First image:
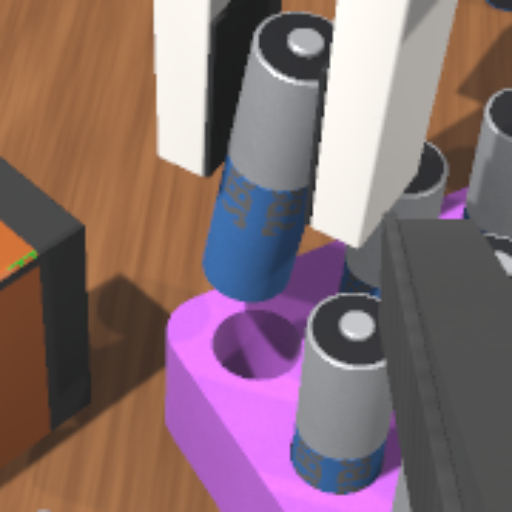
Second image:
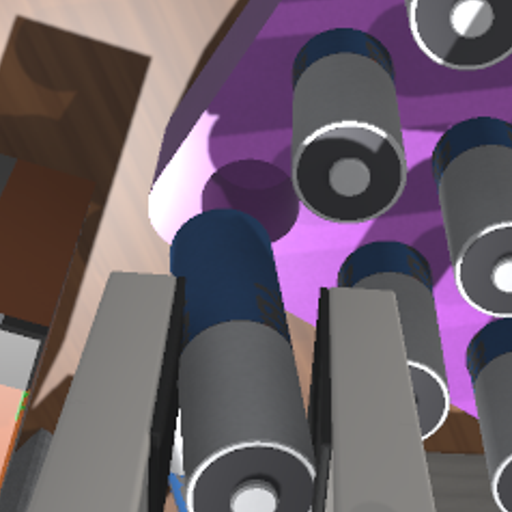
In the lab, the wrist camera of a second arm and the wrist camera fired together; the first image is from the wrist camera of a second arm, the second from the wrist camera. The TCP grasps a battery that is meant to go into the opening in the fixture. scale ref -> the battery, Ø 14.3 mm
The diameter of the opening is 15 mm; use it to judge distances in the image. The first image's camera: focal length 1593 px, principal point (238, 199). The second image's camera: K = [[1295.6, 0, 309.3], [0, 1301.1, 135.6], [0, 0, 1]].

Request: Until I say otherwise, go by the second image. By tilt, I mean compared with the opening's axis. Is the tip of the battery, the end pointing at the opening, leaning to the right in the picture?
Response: No

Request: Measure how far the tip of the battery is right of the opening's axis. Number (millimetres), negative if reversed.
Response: -3.6

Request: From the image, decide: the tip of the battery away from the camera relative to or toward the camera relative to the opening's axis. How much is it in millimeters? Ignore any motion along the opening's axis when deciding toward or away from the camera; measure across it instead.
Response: toward, 0.7 mm

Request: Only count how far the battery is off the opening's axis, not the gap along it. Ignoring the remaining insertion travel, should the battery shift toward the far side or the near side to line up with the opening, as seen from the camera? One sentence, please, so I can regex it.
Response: It should shift toward the far side.
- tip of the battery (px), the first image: (246, 267)
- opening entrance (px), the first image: (257, 344)
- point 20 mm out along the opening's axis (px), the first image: (264, 264)
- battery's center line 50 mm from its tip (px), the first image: (305, 46)
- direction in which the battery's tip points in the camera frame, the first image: [-0.16, 0.64, 0.76]
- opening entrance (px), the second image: (250, 203)
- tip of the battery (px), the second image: (220, 252)
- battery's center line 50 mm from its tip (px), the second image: (253, 496)
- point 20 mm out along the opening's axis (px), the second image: (244, 273)
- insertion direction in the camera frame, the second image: [0.00, -0.43, 0.90]
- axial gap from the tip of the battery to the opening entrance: 16.2 mm
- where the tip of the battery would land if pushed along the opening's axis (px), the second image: (227, 197)
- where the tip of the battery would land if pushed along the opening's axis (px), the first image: (241, 332)

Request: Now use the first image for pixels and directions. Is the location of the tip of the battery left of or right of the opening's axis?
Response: left

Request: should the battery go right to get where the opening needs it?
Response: yes
